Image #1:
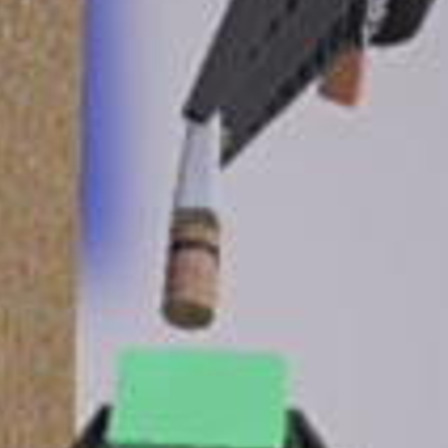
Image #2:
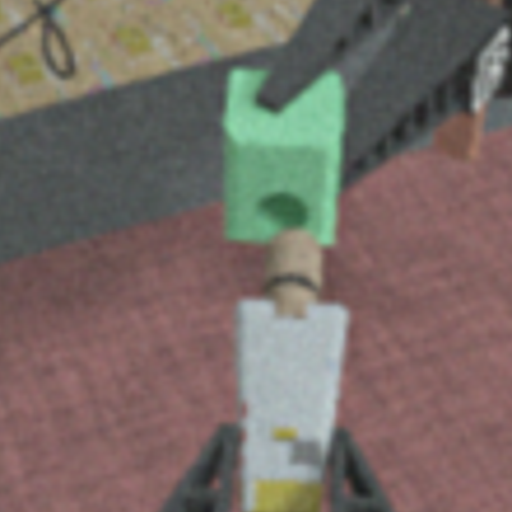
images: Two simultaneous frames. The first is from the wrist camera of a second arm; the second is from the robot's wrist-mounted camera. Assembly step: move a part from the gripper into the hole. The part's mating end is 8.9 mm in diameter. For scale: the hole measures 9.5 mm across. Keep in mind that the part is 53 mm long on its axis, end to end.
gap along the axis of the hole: 9.1 mm
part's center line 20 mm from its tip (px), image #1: (196, 220)
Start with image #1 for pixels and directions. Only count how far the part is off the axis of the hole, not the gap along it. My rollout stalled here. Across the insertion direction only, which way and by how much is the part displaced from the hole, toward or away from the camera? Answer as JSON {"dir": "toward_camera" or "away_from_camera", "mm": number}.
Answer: {"dir": "toward_camera", "mm": 2.4}
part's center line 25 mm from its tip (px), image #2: (288, 365)
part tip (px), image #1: (188, 316)
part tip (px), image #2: (293, 248)
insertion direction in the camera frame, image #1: [-0.09, 0.85, -0.52]
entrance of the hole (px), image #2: (281, 213)
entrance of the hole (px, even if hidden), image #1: (179, 371)
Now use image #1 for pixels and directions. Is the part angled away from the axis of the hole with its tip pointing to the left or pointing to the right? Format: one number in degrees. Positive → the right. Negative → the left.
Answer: 0
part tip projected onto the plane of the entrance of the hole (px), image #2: (295, 210)
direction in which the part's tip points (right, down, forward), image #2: [0.07, -0.76, 0.64]
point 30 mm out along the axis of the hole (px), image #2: (273, 347)
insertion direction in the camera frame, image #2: [0.07, -0.76, 0.64]
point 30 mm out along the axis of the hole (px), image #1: (193, 225)
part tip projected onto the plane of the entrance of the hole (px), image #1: (183, 364)
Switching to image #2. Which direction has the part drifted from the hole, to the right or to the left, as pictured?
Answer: It has drifted to the right.
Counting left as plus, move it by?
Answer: 2.3 mm
